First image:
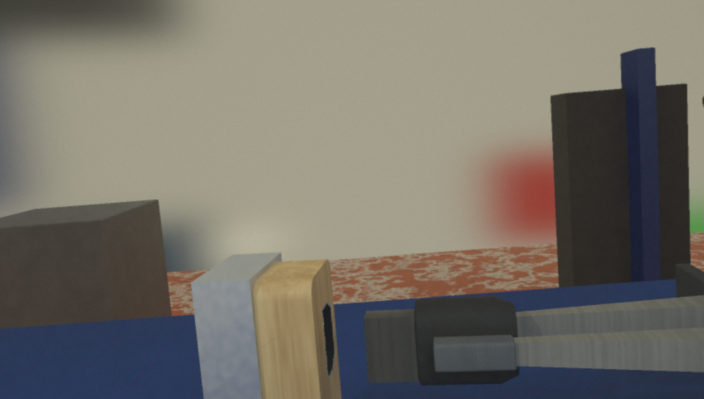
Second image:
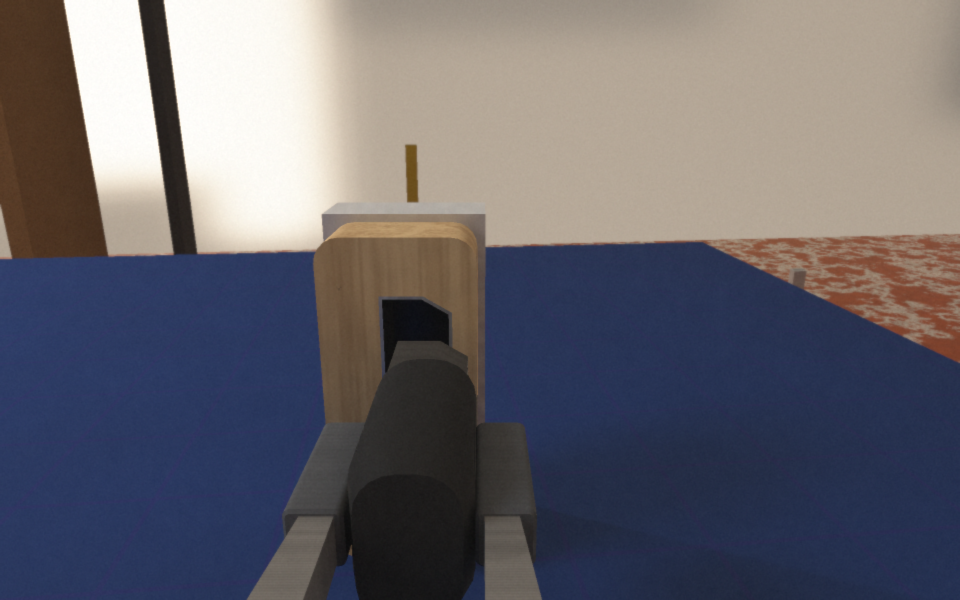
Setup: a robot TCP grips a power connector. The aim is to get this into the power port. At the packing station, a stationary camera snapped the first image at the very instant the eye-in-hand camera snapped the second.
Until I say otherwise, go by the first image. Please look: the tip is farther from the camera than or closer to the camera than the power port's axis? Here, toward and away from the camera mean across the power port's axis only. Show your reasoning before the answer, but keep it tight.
The first image: tip at (368, 343), power port at (329, 336)
The second image: tip at (434, 391), power port at (416, 348)
Let g be the gap along the axis, d the offset away from the first image's camera, and s the offset downward in the first image
s ≈ 2.8 mm
In the first image it looks 14.2 mm out along the axis: 0.98 g + 0.19 d = 14.2
In the second image it looks 5.9 mm across the axis (right is positive): 1.0 d - 0.09 s = 5.9
Solving: g = 13.3 mm, d = 6.2 mm
=> Farther
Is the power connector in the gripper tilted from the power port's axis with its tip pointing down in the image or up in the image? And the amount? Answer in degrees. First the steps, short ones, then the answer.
Tip at (368, 343)
20 mm back along its center line: (422, 341)
If it were straight, that would be at (422, 341)
The difference has a component of 0.0 px down in the image
At about 2.85 px/mm, that's 0.0 / 2.85 = 0.0 mm
Its tail end leans asin(0.0 / 20) = 0° that way
=> 0°
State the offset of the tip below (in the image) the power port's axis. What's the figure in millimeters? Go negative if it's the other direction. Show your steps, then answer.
Tip at (368, 343), power port at (329, 336)
Gap along the axis ≈ 13.3 mm
Pushed straight in, it lands at (332, 344)
Its miss has a component of 7.9 px down in the image
Scale that way ≈ 2.83 px/mm
Offset = 7.9 / 2.83 = 2.8 mm
=> +2.8
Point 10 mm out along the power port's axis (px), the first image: (356, 335)
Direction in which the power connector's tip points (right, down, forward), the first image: [-0.99, 0.06, 0.13]
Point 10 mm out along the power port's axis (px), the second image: (412, 365)
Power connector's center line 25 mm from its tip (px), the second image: (424, 450)
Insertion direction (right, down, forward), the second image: [0.00, -0.29, 0.96]
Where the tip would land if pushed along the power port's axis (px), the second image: (437, 367)
